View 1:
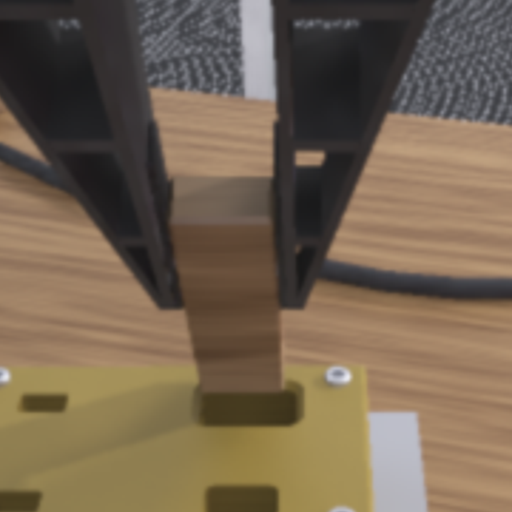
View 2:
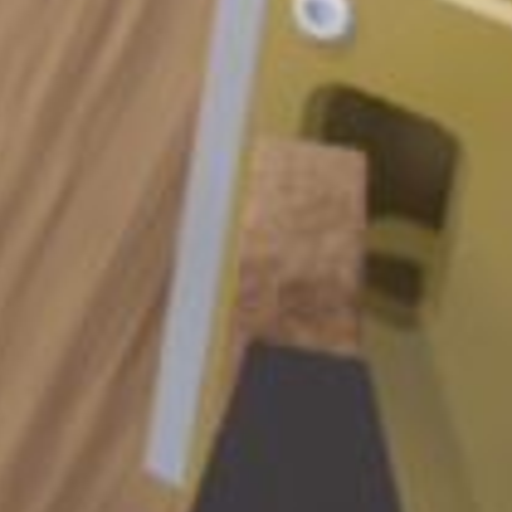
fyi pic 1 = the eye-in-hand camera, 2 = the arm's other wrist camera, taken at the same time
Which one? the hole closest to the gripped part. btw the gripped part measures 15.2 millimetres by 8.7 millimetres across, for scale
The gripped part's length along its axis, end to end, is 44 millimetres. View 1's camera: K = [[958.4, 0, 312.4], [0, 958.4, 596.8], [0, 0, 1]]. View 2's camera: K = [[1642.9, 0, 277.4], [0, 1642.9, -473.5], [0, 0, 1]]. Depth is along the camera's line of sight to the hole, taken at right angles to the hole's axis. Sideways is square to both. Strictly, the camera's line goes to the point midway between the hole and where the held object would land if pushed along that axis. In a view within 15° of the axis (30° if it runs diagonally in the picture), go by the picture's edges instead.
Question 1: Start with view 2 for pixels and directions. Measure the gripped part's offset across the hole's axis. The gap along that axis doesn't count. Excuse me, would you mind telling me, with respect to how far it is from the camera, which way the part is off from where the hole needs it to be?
Too far from the camera
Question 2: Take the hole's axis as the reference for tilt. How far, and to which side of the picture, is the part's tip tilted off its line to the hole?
19.7° to the left
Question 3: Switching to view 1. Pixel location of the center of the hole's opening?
[248, 402]
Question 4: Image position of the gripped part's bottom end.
[242, 374]
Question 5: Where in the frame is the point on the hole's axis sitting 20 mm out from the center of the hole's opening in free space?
[241, 304]
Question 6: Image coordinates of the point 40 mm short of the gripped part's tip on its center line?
[223, 216]
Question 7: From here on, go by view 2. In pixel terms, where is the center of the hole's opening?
[371, 207]
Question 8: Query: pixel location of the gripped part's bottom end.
[299, 213]
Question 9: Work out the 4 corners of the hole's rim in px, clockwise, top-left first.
[324, 88], [458, 146], [417, 325], [291, 264]
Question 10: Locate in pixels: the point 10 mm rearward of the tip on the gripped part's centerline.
[290, 311]
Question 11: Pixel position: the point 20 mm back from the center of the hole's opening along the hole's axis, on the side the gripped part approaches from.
[261, 386]
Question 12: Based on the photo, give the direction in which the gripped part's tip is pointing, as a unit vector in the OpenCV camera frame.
[0.08, -0.33, 0.94]
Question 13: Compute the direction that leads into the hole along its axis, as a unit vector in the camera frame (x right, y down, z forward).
[0.43, -0.25, 0.87]
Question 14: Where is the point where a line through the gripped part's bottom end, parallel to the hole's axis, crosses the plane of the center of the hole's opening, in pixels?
[313, 192]
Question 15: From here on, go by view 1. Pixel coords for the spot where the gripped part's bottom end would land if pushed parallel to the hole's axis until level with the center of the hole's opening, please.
[243, 386]
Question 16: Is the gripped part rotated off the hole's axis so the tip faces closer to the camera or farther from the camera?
Farther
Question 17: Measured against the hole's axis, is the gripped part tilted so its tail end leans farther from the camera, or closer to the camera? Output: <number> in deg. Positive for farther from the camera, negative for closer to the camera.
-20.7
